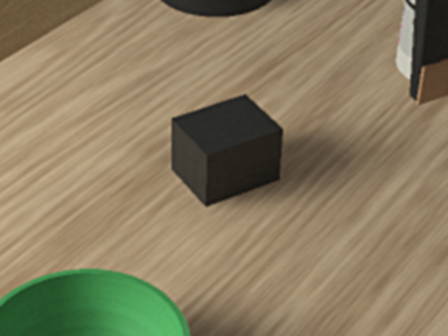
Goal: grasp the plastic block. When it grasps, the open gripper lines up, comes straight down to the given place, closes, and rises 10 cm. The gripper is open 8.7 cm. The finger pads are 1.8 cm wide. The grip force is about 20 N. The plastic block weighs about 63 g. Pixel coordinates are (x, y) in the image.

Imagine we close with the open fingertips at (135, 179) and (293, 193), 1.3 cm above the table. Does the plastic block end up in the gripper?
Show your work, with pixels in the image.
Way in: clear.
The fingers overlap it by 2.4 cm from their tips.
They meet a corner or a slope.
That's too steep for friction to hold.
Answer: No.
